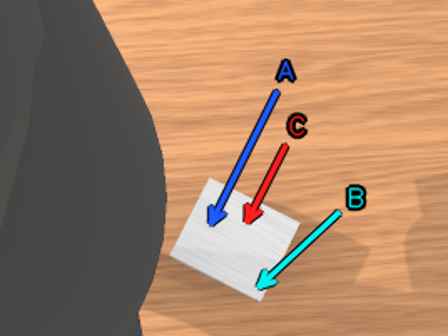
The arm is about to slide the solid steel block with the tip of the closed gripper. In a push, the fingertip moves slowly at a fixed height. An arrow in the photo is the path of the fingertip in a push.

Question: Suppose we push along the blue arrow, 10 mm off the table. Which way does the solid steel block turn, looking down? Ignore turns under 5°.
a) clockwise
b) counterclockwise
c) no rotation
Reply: b
